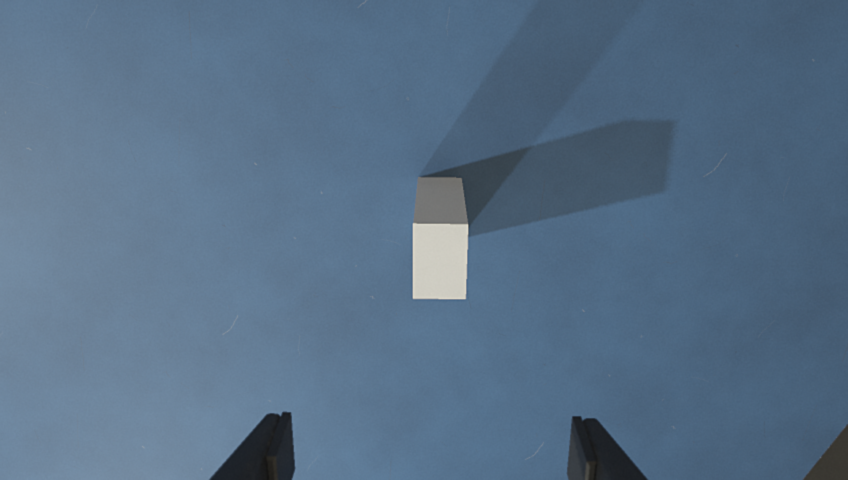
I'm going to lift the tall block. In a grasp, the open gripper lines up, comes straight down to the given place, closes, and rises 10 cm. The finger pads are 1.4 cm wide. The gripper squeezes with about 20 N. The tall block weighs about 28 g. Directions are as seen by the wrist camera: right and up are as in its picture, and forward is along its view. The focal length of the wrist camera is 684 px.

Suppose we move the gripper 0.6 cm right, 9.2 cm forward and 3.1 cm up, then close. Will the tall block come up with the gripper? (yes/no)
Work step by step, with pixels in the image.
Open fingertips: [363, 268] and [527, 270]
Their height above the table: 6.8 cm
Way in: clear.
Between the pads: nothing. They close 0.5 cm short of it.
Answer: no
